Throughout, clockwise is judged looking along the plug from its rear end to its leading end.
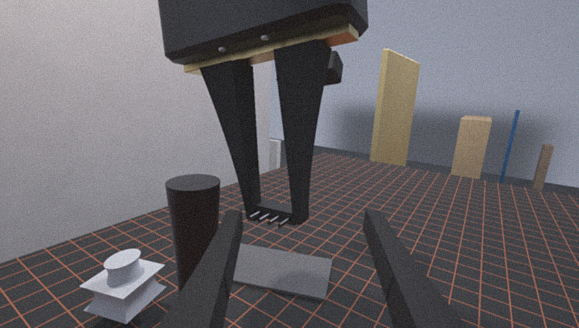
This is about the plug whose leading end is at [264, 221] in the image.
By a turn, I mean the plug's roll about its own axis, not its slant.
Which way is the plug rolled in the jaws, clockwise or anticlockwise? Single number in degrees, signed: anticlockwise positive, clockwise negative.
10.2
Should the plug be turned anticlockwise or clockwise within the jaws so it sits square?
clockwise
